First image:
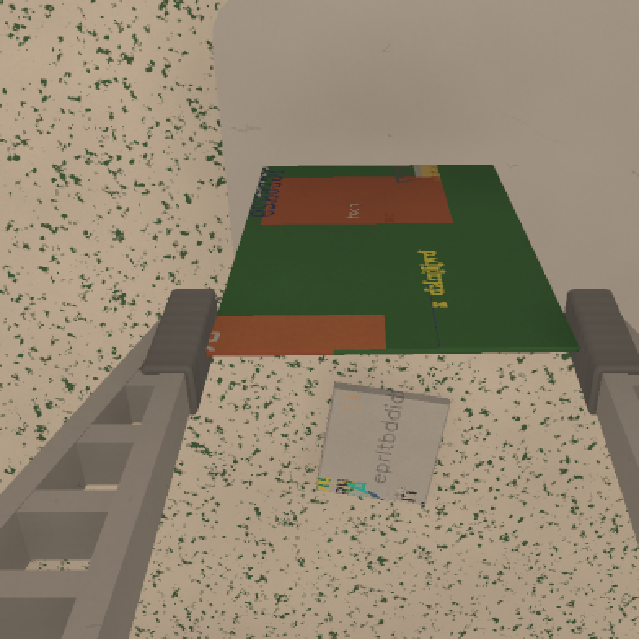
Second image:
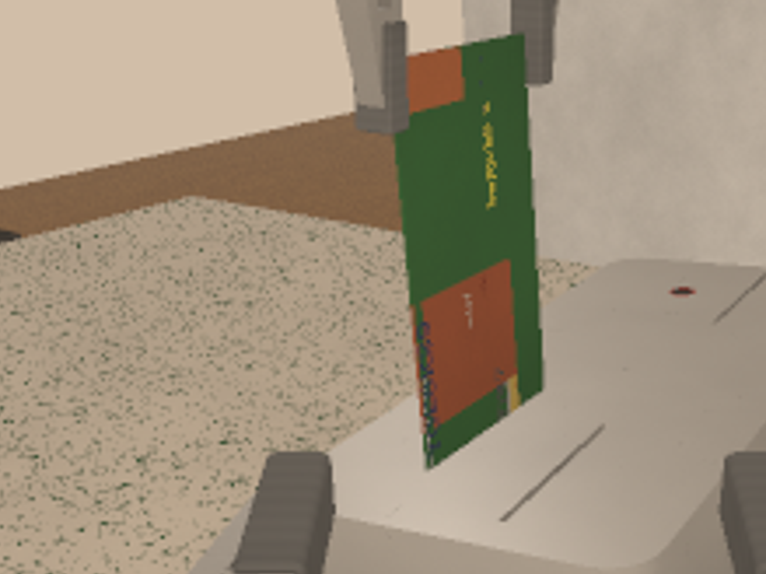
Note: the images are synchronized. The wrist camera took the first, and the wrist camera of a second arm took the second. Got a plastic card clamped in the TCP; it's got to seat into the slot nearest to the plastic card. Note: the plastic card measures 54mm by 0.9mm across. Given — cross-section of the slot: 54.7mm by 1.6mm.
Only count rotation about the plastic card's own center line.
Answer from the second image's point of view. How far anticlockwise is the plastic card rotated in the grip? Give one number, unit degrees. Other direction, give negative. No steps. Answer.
0
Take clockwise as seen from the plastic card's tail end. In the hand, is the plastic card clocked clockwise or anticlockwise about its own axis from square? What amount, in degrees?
0°
